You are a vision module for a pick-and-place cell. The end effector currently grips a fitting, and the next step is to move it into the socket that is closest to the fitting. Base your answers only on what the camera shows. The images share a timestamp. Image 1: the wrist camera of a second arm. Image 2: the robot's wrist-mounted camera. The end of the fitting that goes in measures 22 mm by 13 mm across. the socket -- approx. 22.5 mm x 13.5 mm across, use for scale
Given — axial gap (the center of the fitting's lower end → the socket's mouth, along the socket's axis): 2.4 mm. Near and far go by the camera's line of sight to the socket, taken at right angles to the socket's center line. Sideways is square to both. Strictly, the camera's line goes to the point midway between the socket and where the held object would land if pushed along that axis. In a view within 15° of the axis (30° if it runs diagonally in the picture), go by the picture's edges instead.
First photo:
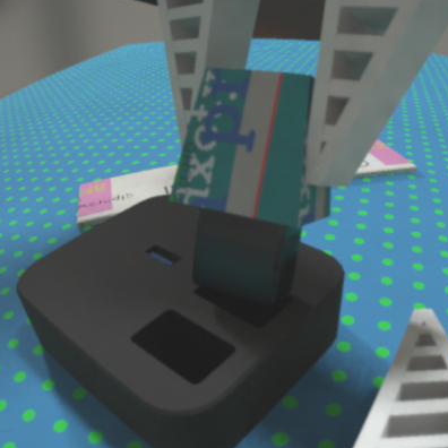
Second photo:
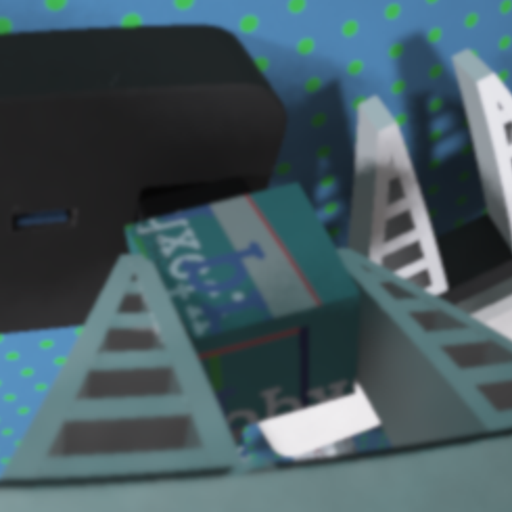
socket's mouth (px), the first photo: (242, 295)
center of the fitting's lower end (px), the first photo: (241, 287)
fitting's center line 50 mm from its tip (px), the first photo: (272, 79)
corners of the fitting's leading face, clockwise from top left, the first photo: (192, 283), (217, 272), (290, 292), (270, 306)
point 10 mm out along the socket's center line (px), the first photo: (240, 262)
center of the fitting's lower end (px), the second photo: (192, 215)
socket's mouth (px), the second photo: (189, 207)
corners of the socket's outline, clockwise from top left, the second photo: (140, 186), (247, 178), (232, 225), (132, 235)
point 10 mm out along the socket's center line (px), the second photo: (204, 244)
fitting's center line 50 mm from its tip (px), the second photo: (281, 367)
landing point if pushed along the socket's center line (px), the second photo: (189, 207)
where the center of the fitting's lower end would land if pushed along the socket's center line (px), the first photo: (242, 295)
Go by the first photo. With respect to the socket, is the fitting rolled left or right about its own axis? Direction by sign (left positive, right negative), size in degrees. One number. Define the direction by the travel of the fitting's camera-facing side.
-13.3
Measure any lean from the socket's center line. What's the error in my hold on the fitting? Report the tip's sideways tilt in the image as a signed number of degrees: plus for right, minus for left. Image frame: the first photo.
-10.6°
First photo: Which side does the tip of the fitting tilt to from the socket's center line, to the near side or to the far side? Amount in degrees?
near side, 19.2°
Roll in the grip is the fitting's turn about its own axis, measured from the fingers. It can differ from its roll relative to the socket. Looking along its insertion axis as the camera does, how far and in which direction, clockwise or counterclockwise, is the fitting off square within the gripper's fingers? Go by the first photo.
It's 13.9° counterclockwise off square in the fingers.
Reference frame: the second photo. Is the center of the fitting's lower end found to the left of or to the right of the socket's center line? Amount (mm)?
0.0 mm
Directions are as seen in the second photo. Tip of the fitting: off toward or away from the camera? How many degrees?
Away, 21.4°
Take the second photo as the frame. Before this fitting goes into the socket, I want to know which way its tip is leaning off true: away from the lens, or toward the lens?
Away from the lens
